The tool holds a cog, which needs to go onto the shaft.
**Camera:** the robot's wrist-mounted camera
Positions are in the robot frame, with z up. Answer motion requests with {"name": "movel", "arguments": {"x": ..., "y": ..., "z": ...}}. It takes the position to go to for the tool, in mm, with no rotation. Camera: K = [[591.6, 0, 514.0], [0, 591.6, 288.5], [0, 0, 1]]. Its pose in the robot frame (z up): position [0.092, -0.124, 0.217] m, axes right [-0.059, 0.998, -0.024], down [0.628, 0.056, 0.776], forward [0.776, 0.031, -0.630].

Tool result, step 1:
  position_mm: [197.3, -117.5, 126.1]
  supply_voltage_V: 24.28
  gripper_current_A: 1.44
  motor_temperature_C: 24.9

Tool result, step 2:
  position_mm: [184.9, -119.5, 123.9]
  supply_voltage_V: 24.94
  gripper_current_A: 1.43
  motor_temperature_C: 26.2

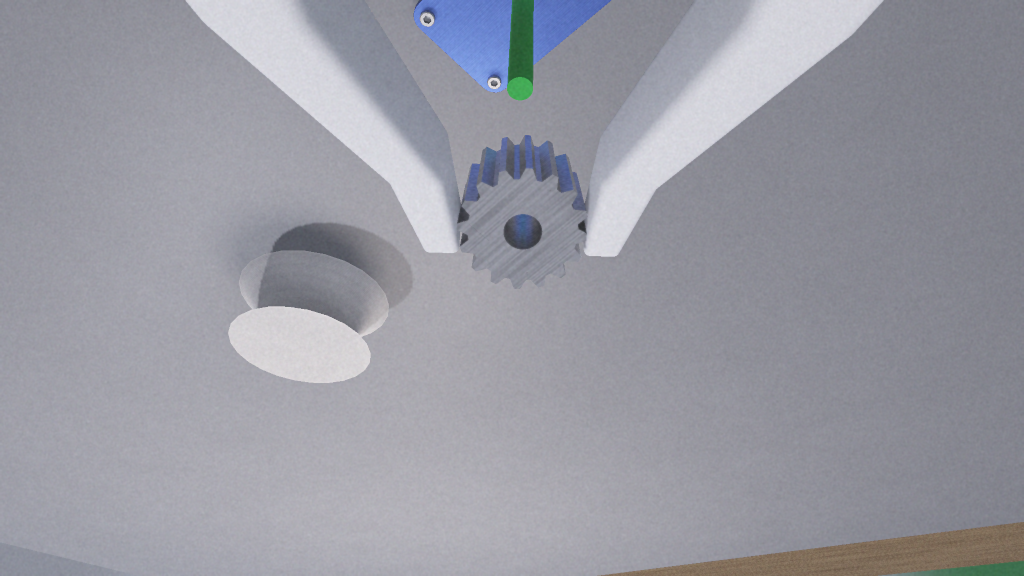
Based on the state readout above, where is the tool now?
[184.9, -119.5, 123.9]

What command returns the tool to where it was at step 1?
{"name": "movel", "arguments": {"x": 197.3, "y": -117.5, "z": 126.1}}

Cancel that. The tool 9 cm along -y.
{"name": "movel", "arguments": {"x": 184.9, "y": -209.5, "z": 123.9}}

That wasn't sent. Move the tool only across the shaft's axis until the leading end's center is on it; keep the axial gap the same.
{"name": "movel", "arguments": {"x": 185.8, "y": -120.8, "z": 123.9}}

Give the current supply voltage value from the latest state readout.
24.94 V
